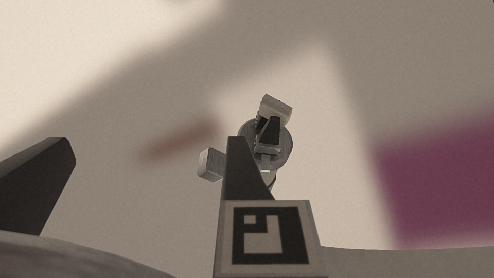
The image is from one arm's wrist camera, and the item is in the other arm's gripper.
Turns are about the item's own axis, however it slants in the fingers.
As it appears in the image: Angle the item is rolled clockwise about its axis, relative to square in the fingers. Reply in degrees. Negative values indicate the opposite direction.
+29
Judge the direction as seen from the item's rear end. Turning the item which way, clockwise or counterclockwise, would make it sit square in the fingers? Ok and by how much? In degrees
29 degrees clockwise
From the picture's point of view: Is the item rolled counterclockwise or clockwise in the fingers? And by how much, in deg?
29 degrees clockwise
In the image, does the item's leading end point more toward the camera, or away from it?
Toward
